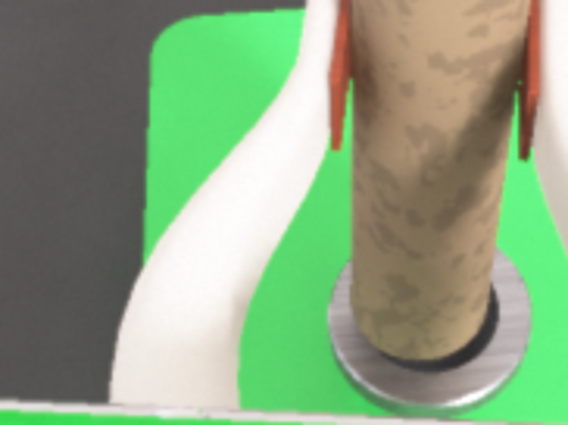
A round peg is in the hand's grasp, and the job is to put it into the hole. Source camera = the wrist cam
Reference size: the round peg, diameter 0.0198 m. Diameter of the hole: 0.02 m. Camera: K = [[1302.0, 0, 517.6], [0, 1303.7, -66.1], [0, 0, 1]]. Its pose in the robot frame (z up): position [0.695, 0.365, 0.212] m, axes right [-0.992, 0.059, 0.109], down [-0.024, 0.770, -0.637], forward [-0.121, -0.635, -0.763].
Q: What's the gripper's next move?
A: Shift the round peg 1.9 mm to the right. Then guide it straight in.
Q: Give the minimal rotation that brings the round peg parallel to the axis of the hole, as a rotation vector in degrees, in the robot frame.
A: [0, 0, 0]
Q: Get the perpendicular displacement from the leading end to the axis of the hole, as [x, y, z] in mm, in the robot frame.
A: [-1.9, 0.1, 0.0]
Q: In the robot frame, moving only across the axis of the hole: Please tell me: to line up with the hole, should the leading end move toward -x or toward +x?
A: -x
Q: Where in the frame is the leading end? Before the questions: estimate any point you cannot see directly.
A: [419, 300]
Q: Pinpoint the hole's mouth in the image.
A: [431, 309]
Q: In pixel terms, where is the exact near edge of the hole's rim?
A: [426, 372]
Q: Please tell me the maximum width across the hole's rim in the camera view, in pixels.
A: 137 px
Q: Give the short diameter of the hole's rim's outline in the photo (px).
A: 123 px
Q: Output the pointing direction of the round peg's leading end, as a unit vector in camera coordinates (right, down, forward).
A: [-0.09, 0.72, 0.69]
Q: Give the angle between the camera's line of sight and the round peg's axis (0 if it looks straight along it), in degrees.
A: 30.6 deg
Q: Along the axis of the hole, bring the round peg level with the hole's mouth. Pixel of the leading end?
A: [418, 308]
